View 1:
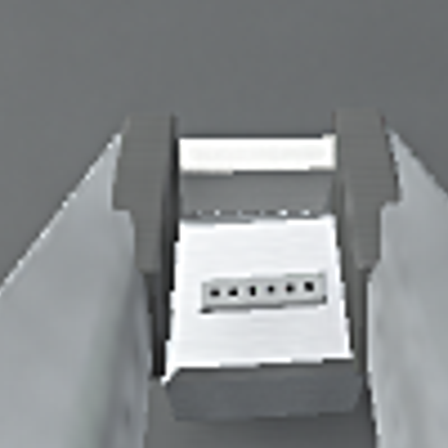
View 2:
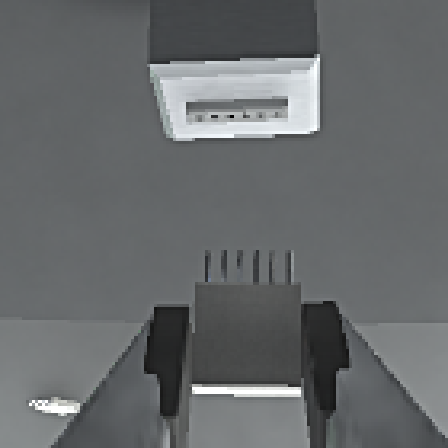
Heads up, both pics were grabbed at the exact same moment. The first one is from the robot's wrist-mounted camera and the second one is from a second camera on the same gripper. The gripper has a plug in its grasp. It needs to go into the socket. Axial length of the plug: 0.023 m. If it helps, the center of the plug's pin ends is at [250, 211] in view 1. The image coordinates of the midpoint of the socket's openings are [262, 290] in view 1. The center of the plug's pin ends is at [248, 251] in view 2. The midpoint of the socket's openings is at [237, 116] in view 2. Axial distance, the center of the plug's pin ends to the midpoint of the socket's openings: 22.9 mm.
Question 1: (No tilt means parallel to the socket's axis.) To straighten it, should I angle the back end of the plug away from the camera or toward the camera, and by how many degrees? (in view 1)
Away from the camera, 5 degrees
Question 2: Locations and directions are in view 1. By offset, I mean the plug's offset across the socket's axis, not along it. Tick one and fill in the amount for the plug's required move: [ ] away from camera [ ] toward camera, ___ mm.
Toward camera, 3.2 mm
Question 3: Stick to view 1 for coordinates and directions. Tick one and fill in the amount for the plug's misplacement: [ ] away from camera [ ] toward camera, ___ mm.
Away from camera, 3.2 mm
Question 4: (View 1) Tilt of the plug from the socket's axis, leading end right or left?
left
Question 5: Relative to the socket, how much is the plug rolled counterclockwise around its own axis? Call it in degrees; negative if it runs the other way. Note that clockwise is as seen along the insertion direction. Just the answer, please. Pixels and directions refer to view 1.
-3
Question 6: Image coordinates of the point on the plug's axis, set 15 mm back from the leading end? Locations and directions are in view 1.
[254, 176]
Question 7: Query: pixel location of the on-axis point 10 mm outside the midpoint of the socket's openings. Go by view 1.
[262, 268]
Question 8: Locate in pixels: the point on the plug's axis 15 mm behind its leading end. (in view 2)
[246, 339]
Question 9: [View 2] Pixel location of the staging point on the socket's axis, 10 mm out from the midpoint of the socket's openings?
[238, 170]
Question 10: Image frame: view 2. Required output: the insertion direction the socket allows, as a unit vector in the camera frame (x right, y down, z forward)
[0.00, -0.87, 0.49]
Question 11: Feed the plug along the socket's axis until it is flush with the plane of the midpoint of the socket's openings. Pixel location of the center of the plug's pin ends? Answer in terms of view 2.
[246, 126]
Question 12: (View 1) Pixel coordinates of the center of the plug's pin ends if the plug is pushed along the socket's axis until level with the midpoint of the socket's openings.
[250, 267]
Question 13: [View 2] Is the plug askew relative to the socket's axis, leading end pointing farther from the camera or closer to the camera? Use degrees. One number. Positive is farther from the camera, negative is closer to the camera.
5
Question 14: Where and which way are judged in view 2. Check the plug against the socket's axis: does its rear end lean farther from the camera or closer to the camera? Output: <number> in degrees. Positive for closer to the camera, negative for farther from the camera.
5
